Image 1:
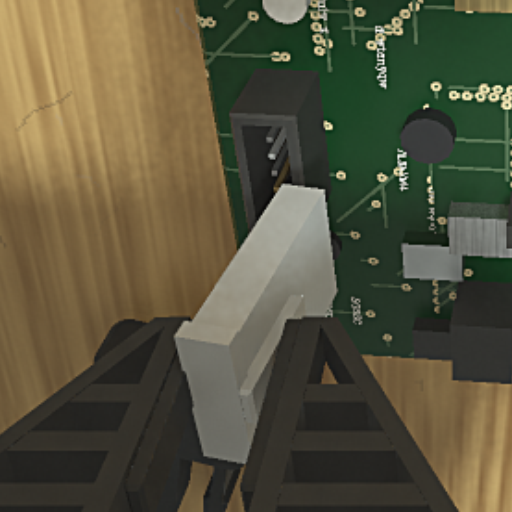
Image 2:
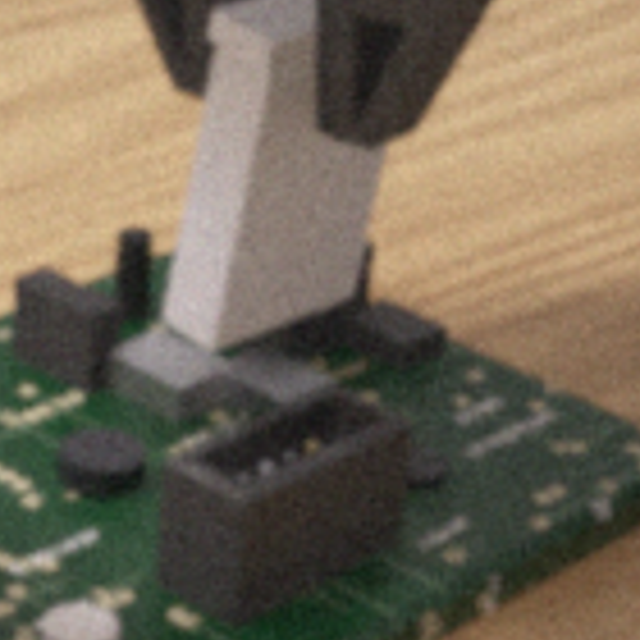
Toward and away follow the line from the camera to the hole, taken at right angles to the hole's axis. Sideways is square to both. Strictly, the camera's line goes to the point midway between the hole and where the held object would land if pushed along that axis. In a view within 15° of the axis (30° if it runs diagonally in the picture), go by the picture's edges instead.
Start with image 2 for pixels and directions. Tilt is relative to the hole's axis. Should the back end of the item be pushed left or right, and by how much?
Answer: Left, 7°

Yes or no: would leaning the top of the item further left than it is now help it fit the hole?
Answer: yes

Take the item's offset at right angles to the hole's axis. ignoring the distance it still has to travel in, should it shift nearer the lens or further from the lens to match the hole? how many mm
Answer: nearer the lens, 6.4 mm

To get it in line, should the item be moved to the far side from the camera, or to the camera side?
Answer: To the camera side, 6.4 mm.

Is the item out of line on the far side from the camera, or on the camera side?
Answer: On the far side from the camera, 6.4 mm.

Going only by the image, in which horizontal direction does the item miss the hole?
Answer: Leftward

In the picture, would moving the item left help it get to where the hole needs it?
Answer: No

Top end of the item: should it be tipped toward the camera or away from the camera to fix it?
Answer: away

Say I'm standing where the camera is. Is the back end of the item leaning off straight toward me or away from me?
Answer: Toward

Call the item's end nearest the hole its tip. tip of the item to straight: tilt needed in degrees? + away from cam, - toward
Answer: -3°
